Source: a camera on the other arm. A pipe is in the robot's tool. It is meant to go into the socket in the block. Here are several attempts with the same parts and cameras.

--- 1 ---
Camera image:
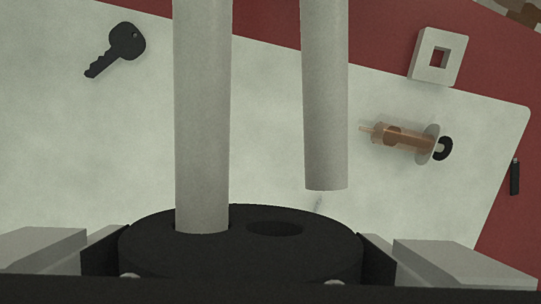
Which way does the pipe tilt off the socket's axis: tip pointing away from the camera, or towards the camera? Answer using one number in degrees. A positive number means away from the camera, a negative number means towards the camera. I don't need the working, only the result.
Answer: 1.3
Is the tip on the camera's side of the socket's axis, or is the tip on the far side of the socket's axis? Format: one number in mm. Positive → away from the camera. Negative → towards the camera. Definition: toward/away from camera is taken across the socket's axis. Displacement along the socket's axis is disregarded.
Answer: 29.7
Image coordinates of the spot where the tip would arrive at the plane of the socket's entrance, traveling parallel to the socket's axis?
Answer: (324, 211)
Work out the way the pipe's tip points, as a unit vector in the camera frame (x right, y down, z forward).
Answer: [0.06, 0.98, 0.19]

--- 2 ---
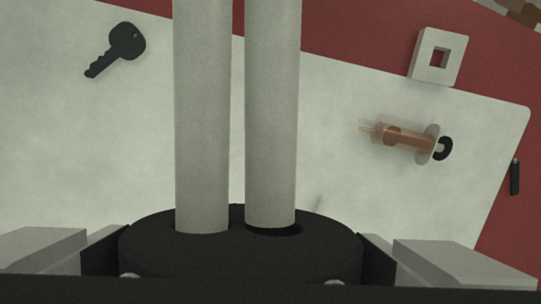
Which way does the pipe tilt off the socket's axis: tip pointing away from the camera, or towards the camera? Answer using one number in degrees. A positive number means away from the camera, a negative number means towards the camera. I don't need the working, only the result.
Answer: 0.9
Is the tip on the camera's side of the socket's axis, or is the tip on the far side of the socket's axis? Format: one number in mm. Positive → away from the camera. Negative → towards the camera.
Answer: 4.0
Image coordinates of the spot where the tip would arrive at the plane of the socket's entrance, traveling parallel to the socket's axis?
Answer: (269, 223)
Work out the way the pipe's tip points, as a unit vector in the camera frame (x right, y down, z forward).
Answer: [0.00, 0.98, 0.19]
